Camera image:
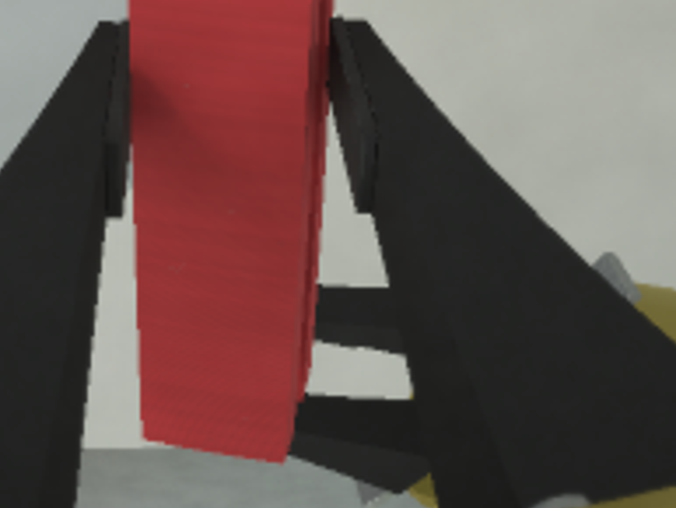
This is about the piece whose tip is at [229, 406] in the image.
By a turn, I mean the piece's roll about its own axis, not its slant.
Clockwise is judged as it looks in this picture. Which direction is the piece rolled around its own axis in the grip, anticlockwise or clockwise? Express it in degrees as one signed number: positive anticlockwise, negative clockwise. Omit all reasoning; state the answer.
-15
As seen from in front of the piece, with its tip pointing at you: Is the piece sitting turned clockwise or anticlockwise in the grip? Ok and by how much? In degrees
15° anticlockwise
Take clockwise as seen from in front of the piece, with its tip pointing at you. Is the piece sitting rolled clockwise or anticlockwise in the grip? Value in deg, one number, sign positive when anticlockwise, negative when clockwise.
15
